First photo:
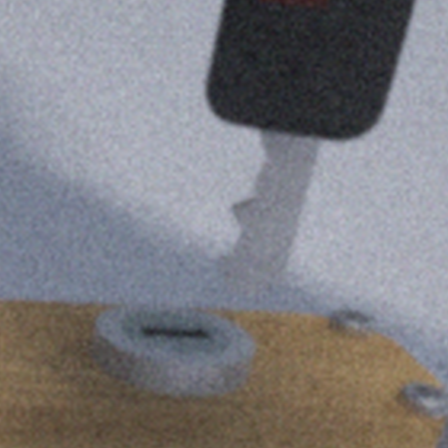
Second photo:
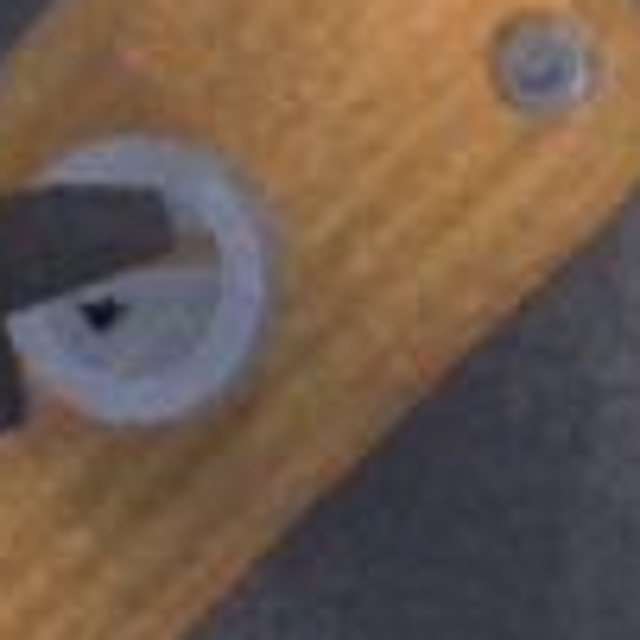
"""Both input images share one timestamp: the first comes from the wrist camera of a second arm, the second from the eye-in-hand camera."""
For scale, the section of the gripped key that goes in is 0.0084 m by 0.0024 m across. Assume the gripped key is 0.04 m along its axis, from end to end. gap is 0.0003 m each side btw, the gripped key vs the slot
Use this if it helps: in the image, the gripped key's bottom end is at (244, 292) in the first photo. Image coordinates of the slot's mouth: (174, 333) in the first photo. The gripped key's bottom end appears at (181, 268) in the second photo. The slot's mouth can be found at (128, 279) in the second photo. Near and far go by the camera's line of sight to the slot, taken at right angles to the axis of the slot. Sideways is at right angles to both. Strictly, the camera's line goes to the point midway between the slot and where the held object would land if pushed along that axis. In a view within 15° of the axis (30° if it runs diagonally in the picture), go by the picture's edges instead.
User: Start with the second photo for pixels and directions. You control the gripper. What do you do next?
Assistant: Turn the gripped key 25° counterclockwise, as seen from its rear end. Shift the gripped key 1 mm down in the image and 7 mm away from the camera. Then guide it straight in.
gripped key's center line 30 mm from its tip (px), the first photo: (306, 45)
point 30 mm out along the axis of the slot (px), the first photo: (227, 101)
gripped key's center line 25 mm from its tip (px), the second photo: (10, 273)
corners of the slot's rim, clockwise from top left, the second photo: (155, 221), (182, 250), (101, 337), (75, 308)
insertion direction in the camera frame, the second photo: [0.51, 0.00, 0.86]
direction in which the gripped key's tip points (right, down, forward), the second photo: [0.51, 0.00, 0.86]
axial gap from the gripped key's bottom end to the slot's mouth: 8 mm
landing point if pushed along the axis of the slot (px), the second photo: (225, 266)
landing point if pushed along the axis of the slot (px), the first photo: (230, 349)
